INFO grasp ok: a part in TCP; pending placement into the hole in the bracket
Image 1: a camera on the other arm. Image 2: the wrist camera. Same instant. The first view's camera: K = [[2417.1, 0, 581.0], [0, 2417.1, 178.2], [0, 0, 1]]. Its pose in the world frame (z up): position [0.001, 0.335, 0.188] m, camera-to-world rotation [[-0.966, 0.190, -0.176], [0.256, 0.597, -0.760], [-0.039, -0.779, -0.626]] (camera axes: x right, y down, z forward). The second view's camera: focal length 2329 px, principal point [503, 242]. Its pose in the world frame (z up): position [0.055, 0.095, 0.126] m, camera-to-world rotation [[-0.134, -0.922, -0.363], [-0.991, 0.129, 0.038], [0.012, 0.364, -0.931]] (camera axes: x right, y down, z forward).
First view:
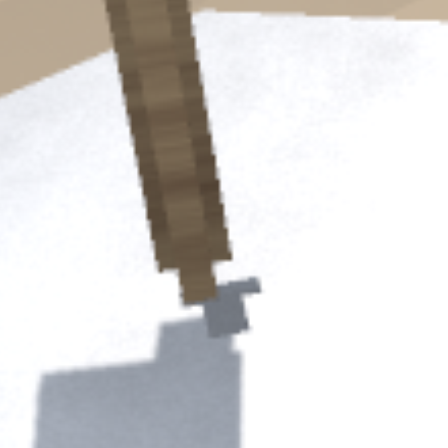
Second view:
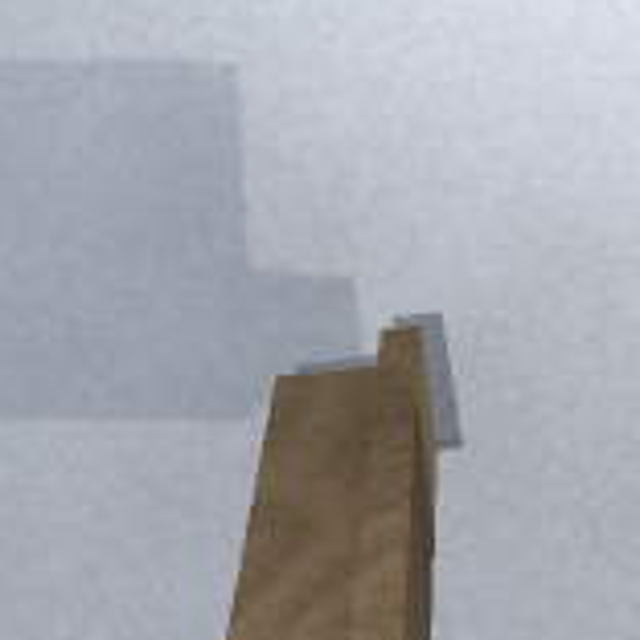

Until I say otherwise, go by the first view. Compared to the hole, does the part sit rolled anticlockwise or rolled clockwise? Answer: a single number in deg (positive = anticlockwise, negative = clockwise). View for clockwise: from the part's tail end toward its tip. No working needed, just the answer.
-1.8
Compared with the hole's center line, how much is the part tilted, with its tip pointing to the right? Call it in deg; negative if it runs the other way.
0.0
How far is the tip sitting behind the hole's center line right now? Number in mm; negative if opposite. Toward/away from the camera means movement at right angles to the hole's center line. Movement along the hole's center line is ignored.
-1
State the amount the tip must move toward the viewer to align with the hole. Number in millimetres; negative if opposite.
-1
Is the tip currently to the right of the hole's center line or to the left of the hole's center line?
Left
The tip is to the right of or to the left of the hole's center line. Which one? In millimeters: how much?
Left, 2 mm
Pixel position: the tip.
[197, 279]
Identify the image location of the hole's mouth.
[224, 309]
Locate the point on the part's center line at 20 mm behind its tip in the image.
[173, 148]
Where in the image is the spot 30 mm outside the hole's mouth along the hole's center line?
[189, 113]
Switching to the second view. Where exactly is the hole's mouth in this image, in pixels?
[376, 391]
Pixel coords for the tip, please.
[354, 397]
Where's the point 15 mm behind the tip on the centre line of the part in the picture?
[341, 514]
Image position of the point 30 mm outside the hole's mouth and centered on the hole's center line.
[354, 638]
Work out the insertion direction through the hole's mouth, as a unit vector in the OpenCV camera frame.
[-0.01, -0.36, 0.93]
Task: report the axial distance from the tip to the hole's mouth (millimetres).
6 mm
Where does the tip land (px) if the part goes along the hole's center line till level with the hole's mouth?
[359, 356]
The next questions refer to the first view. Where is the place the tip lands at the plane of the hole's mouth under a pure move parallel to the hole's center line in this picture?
[204, 316]
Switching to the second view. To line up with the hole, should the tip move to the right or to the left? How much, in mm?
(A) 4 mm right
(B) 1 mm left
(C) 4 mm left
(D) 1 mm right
D
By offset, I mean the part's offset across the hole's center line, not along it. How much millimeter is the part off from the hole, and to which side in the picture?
1 mm to the left
